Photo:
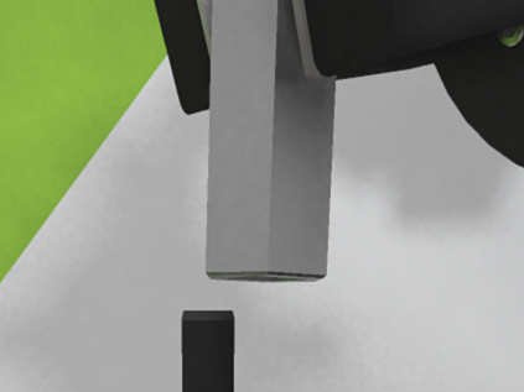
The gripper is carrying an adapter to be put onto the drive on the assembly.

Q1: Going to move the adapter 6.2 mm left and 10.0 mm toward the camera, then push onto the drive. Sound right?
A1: No. That move goes the wrong way. Tilt the adapter's back end 11° toward the camera, pivoting on its leading end. Turn it 27° clockwise, as seen from its back end. Move the adapter 6.2 mm left and 10.0 mm away from the camera. Then slide it straight on.
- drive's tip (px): (208, 315)
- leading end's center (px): (263, 279)
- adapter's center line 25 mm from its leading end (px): (273, 24)
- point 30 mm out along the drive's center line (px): (208, 42)
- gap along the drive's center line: 5.8 mm
